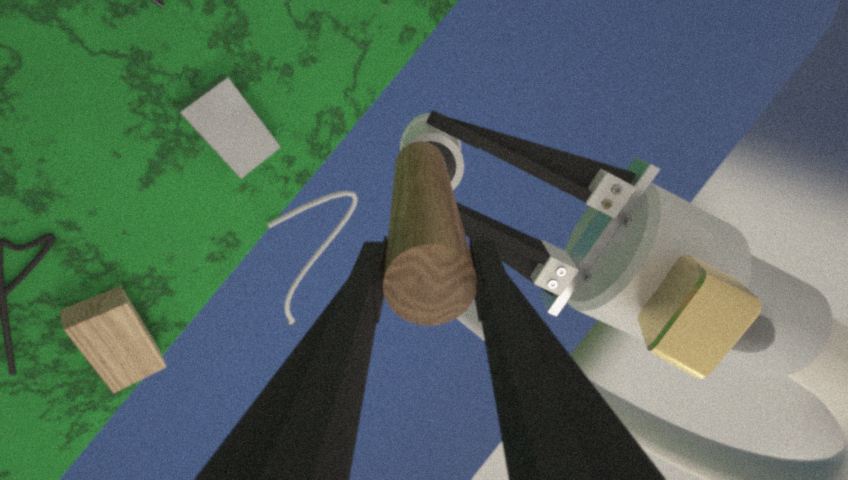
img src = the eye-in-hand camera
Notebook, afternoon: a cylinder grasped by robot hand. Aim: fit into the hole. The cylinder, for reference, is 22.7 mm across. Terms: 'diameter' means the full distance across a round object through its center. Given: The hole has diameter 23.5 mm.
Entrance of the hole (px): (430, 167)
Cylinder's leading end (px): (420, 166)
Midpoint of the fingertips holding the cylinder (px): (428, 252)
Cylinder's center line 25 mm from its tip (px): (421, 183)
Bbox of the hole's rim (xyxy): [404, 141, 456, 191]
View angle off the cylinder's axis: 16 degrees

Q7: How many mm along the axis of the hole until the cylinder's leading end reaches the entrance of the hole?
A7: Unclear when looking along the axis: about 0 to 18 mm. A side view would settle it.
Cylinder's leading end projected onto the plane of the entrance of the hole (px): (420, 165)

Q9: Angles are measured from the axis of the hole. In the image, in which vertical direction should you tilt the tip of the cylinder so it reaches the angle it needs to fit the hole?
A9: Down

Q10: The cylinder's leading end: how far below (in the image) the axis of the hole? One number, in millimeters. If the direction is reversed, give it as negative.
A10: -0.7

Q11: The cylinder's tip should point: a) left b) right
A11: b

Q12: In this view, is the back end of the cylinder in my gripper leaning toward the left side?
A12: No
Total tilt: 3 degrees
